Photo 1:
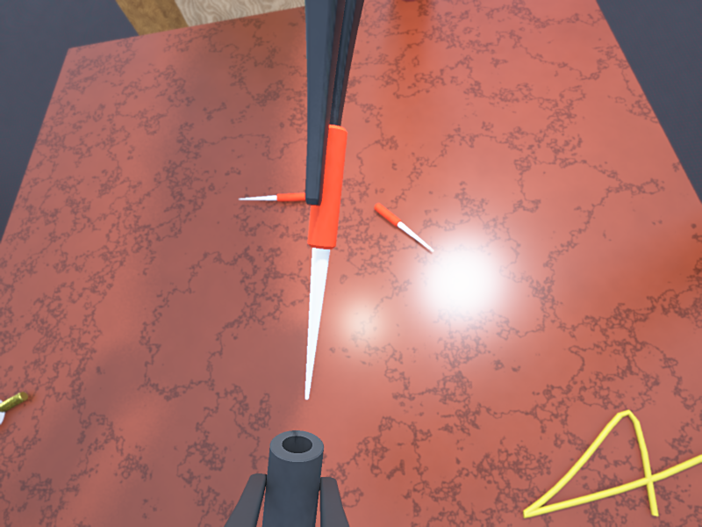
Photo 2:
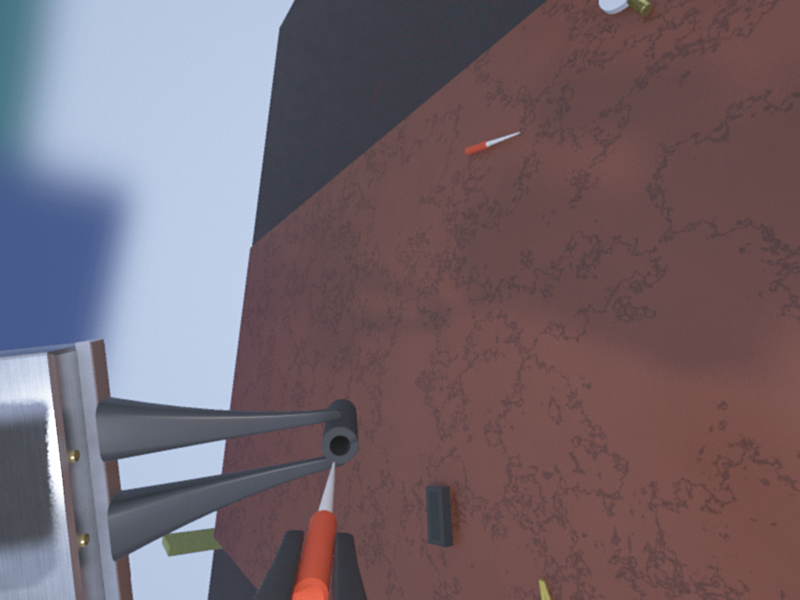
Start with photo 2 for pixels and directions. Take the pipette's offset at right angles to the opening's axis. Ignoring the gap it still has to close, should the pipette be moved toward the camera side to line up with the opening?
Yes
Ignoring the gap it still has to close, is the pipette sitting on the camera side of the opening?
No
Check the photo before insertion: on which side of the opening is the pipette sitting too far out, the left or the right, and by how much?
The left, 2 mm
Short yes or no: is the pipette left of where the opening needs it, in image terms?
Yes
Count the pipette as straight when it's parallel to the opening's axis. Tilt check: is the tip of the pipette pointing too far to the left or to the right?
right
